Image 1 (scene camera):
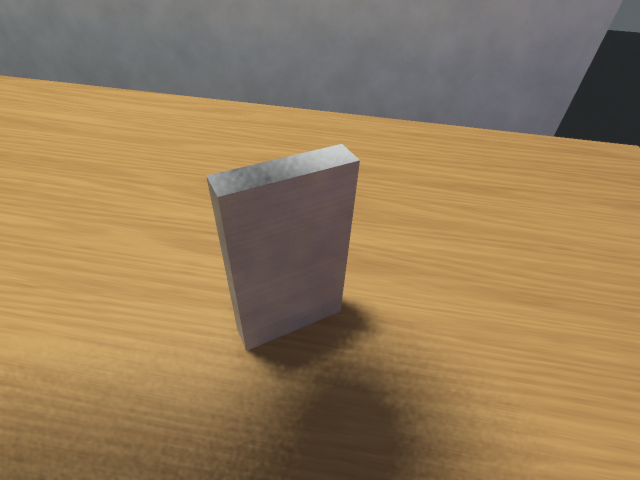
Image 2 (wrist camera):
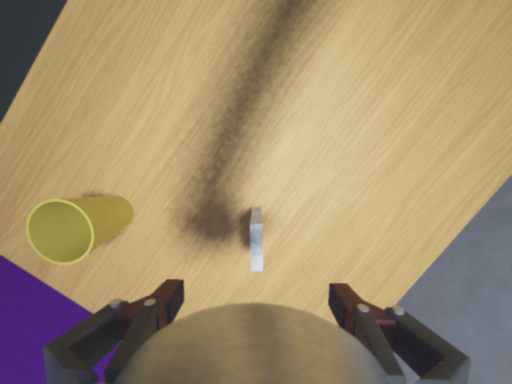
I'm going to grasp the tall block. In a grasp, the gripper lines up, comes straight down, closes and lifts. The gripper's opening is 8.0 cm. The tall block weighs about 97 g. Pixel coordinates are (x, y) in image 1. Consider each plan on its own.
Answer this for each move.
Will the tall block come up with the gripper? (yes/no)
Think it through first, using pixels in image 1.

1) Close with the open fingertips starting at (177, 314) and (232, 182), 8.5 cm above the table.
Way in: clear.
The fingers overlap it by 2.5 cm from their tips.
They only catch its edge, so the first finger pushes it aside.
Answer: no

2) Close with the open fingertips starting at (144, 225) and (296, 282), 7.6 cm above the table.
Way in: clear.
The fingers overlap it by 3.4 cm from their tips.
They meet a corner or a slope.
That's too steep for friction to hold.
Answer: no

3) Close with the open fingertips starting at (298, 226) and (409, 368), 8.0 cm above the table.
Way in: a finger hits the tall block at (284, 176).
Answer: no
